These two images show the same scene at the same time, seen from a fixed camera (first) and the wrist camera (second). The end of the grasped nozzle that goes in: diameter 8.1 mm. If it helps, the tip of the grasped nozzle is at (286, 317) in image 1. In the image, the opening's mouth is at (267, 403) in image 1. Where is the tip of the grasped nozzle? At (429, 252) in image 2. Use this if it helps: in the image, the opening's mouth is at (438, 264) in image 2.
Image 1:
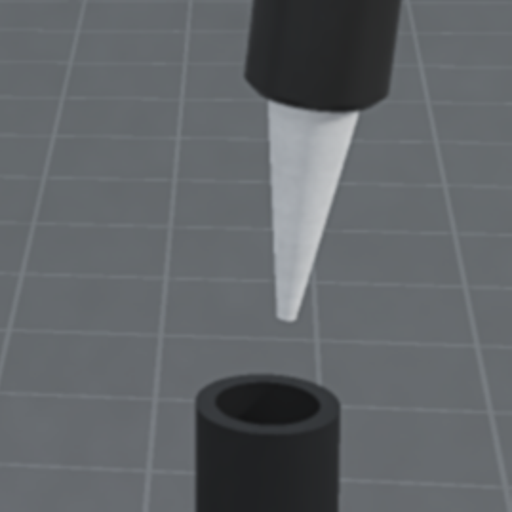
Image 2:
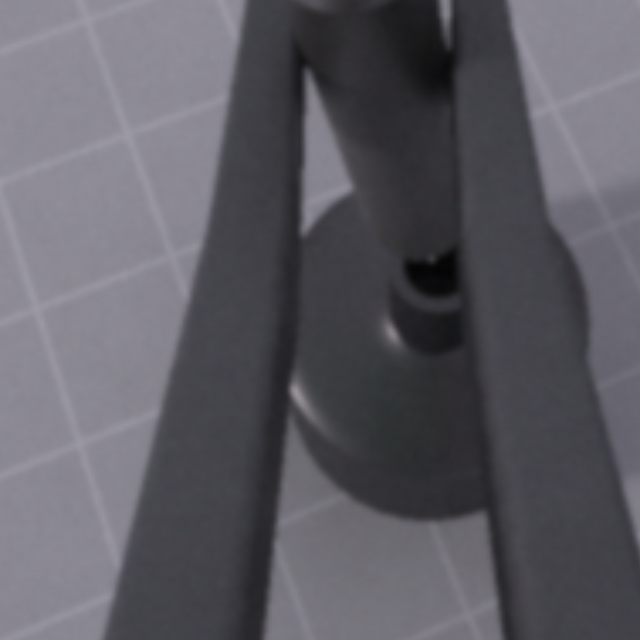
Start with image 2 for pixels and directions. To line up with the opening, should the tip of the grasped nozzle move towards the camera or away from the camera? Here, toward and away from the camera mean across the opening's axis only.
away
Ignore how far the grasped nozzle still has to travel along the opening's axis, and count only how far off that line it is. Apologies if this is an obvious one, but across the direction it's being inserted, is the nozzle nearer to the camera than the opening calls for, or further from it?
nearer
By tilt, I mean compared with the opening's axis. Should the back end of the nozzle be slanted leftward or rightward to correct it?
It should be slanted rightward.
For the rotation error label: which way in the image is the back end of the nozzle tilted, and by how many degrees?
Left, 4.6°
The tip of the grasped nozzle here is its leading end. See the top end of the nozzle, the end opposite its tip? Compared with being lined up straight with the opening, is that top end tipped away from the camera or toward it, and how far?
Toward the camera, 4.1 degrees.
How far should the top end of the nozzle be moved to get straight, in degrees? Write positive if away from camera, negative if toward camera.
+4.1°
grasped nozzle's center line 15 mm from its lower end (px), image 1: (306, 159)
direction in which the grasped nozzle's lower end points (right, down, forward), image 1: [-0.05, 0.96, 0.28]
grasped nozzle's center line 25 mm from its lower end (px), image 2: (416, 199)
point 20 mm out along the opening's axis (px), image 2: (442, 214)
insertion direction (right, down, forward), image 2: [-0.01, 0.48, 0.88]
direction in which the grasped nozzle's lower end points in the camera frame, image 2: [0.07, 0.42, 0.91]
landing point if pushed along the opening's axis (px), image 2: (428, 272)
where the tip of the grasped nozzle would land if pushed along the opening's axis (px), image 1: (285, 401)
